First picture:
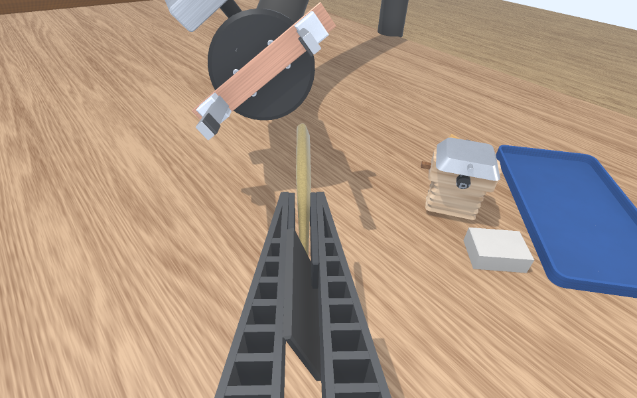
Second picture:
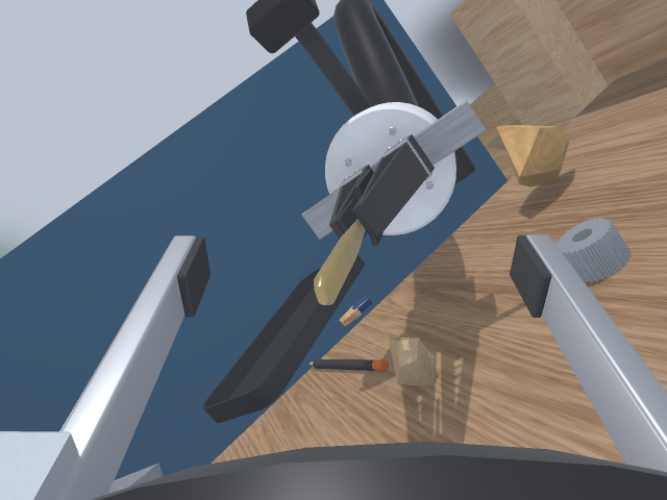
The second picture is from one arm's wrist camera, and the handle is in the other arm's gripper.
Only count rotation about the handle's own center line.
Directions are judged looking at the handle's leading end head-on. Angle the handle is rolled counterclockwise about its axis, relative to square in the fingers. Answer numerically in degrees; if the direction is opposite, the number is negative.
-18
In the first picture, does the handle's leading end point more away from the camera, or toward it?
Away
